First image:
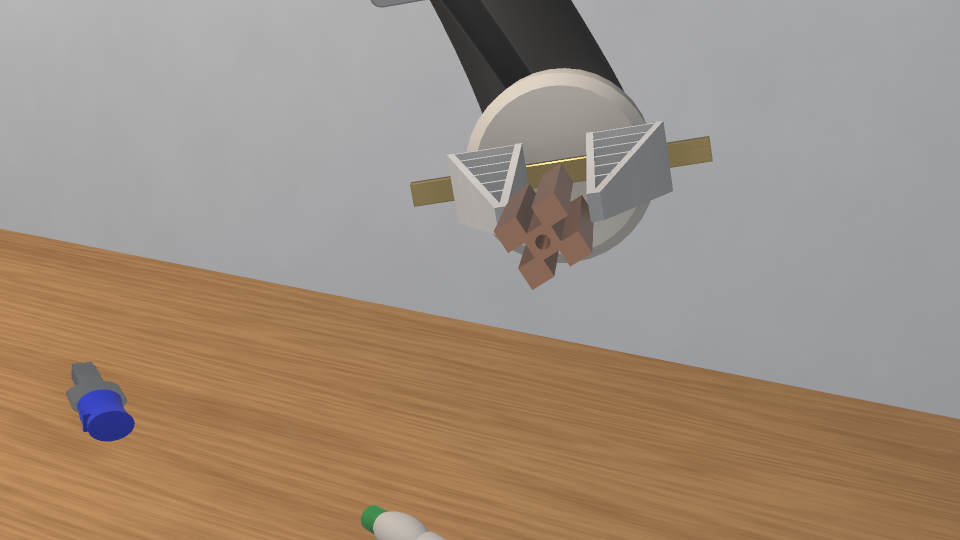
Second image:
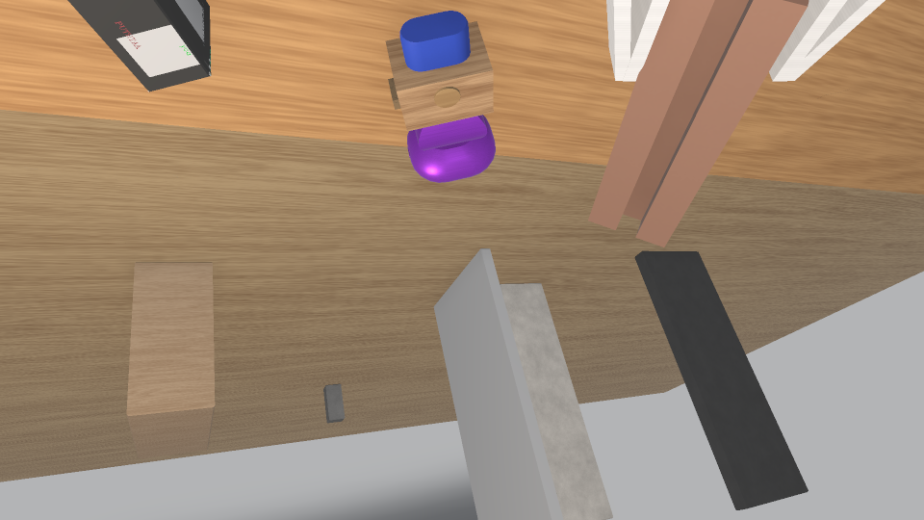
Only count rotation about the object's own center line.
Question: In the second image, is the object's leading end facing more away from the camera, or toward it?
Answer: Away
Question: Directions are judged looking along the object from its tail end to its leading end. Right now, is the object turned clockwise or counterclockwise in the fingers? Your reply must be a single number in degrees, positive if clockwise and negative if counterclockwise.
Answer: +24
